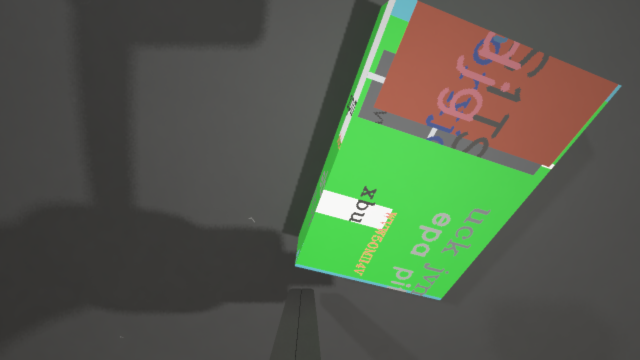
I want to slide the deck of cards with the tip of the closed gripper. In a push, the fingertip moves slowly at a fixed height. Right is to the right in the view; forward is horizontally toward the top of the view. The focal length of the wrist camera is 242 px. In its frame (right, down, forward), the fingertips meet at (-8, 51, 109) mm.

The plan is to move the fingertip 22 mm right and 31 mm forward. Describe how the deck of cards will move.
It slides along with almost no turn.

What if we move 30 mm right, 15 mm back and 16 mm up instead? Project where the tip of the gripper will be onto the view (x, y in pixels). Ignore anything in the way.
(370, 350)

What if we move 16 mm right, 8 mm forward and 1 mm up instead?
(337, 283)

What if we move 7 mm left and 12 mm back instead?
(289, 310)
